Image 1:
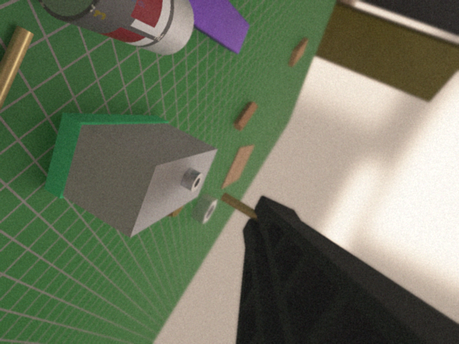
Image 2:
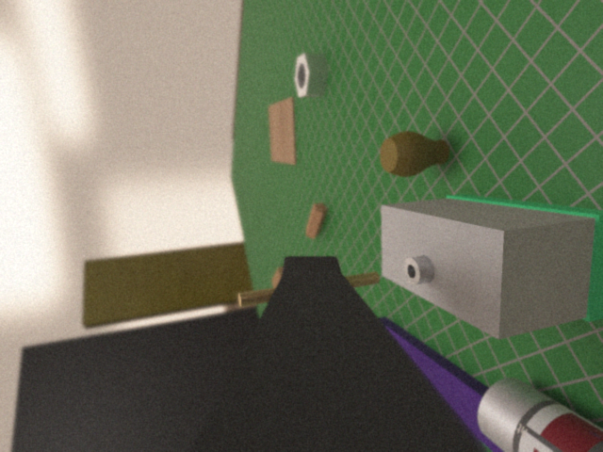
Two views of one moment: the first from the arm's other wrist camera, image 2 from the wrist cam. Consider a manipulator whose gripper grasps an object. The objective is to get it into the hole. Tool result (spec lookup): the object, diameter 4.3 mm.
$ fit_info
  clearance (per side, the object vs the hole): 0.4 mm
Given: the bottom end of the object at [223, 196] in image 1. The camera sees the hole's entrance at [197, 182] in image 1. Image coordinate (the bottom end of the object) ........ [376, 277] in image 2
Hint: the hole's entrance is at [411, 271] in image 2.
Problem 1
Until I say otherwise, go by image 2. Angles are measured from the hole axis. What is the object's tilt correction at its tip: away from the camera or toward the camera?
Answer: The tip needs 3.3° toward the camera.
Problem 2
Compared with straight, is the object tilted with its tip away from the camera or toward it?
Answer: It's tilted with its tip away from the camera.
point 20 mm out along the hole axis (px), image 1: [233, 202]
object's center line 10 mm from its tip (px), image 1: [241, 207]
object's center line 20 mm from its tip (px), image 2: [324, 286]
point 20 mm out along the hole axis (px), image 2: [361, 279]
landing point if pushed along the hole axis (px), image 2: [411, 271]
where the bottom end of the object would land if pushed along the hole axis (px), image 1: [197, 182]
